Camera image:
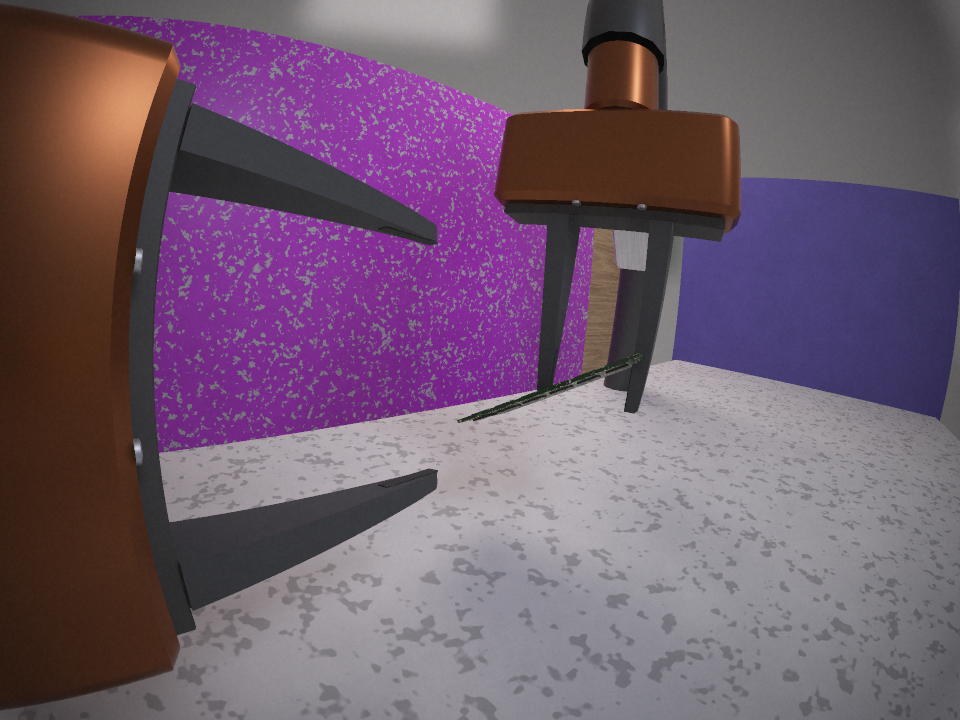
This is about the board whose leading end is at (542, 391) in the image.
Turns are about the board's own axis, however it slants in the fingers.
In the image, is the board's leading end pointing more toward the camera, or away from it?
toward
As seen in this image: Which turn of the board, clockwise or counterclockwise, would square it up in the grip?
clockwise
